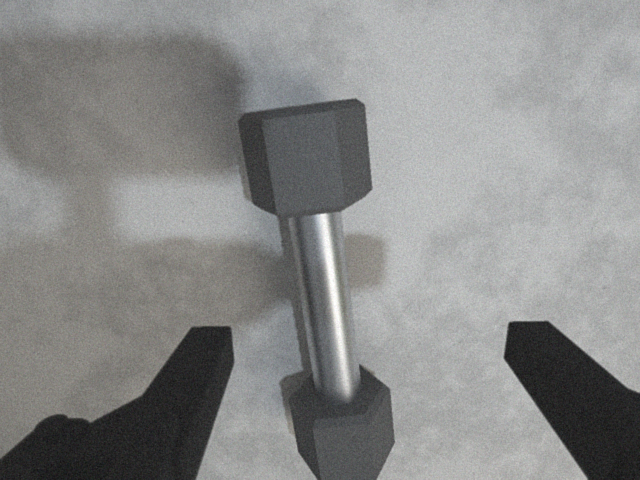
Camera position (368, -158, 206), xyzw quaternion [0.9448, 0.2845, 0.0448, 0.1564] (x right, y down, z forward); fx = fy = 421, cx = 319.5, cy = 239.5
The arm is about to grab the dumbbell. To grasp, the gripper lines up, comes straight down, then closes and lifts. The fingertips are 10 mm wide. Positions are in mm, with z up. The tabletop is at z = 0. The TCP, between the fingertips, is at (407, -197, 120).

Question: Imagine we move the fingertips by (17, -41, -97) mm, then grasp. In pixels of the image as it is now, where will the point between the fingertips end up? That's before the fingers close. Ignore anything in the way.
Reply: (326, 310)

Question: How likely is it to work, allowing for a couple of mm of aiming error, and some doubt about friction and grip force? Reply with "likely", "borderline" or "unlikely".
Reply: borderline
